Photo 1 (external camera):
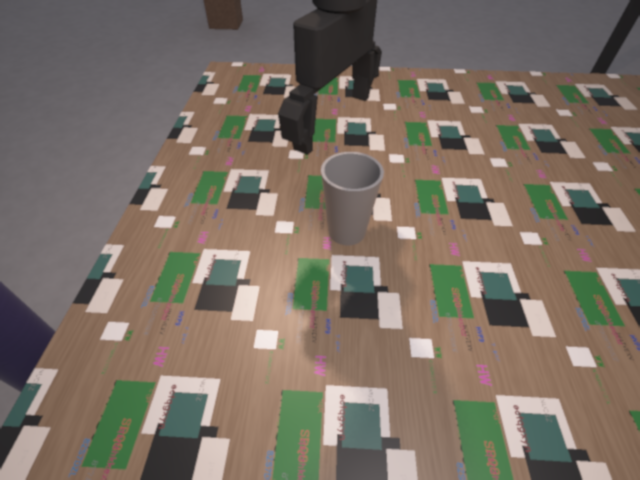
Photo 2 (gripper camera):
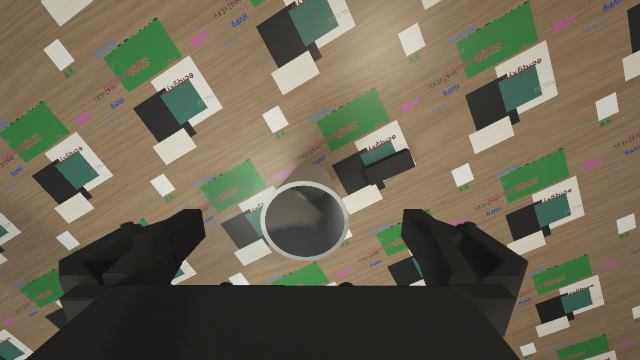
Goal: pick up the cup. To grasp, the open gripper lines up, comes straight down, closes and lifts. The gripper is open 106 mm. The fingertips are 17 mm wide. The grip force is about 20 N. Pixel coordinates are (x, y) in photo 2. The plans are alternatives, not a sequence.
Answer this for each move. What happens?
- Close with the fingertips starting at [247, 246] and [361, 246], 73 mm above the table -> It slips out as the fingers close.
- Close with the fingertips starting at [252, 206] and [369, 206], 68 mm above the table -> It's held firmly, and lifts cleanly.
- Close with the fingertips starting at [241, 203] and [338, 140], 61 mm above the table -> It slips out as the fingers close.
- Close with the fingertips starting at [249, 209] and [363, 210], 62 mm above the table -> It's held firmly, and lifts cleanly.
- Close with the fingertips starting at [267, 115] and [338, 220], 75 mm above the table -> A finger hits the cup on the way in.
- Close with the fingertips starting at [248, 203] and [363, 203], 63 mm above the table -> It's held firmly, and lifts cleanly.
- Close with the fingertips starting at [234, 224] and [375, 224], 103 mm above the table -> The fingers miss it, and close on air.
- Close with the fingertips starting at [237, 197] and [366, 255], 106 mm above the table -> The fingers miss it, and close on air.
